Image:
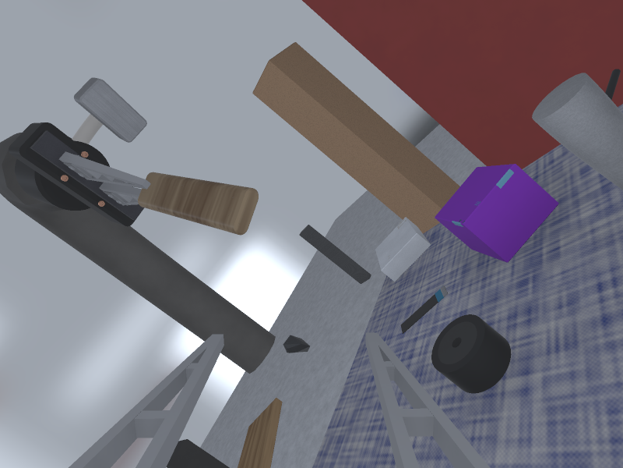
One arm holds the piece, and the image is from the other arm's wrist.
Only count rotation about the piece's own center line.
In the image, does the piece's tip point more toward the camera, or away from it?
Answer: toward
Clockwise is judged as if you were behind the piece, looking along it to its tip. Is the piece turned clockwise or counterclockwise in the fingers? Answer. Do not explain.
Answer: clockwise
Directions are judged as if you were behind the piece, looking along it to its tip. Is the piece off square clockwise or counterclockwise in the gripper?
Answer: clockwise
